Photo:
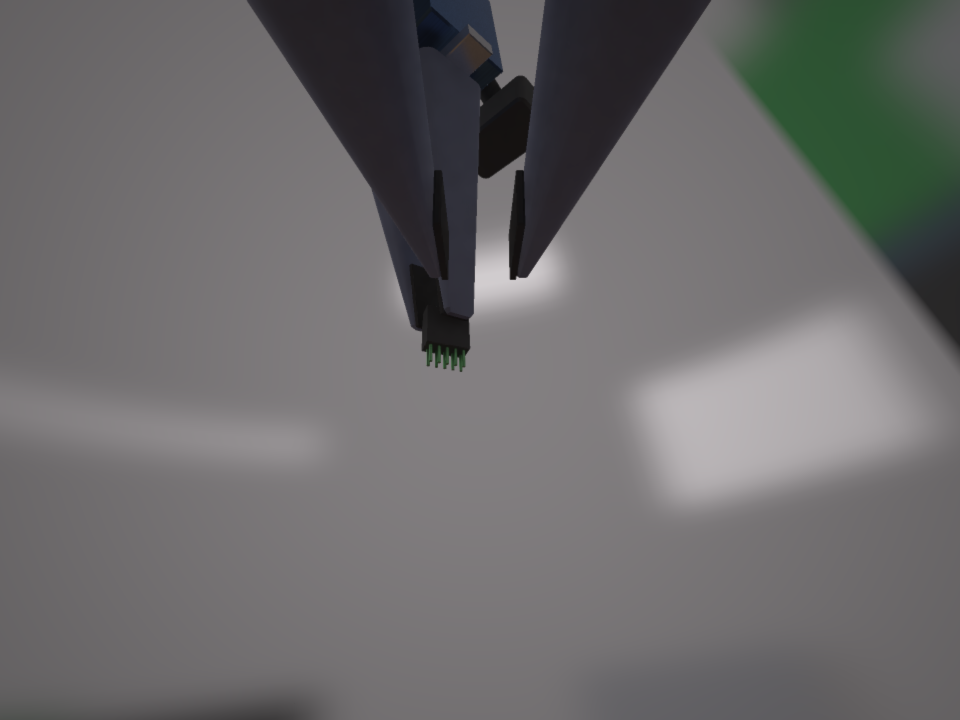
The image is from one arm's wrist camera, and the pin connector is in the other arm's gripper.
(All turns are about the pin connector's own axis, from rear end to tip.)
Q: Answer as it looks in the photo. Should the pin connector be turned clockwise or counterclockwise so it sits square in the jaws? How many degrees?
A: clockwise, 26 degrees
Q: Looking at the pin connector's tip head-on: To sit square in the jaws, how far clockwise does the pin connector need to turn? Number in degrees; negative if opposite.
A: 26
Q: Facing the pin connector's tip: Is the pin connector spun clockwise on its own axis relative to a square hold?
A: no
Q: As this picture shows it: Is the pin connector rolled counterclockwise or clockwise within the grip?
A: counterclockwise
